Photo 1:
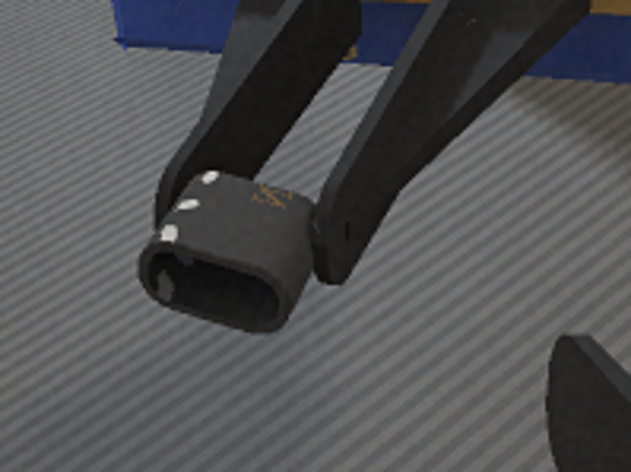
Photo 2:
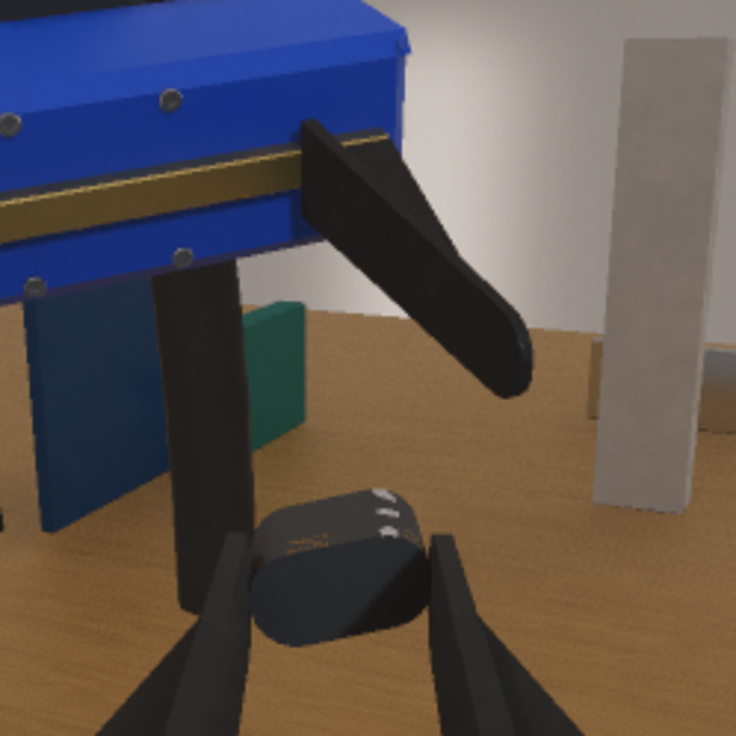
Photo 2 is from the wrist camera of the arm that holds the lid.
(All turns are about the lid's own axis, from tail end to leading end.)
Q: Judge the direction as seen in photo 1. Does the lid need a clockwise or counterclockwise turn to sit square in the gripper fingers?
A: counterclockwise
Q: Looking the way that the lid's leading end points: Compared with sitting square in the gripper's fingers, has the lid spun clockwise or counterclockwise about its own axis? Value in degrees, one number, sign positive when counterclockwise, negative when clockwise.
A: 11.8
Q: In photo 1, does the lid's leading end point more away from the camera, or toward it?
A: toward
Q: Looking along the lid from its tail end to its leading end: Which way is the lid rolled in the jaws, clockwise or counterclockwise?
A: counterclockwise
